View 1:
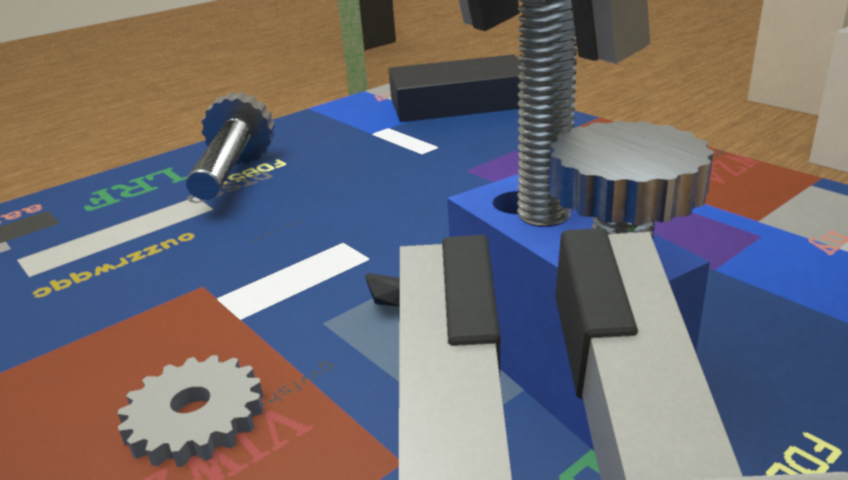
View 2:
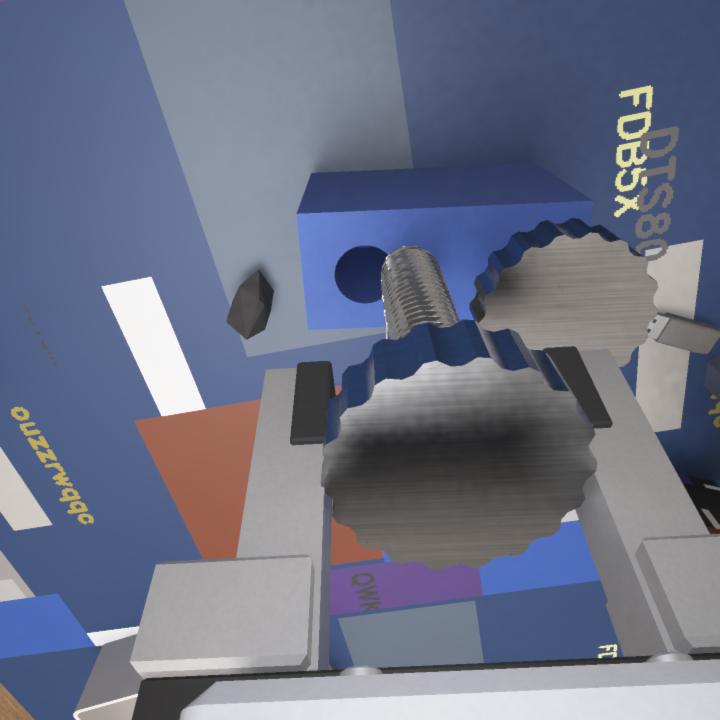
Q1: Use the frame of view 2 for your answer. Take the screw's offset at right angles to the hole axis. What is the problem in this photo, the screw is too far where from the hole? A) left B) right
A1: B
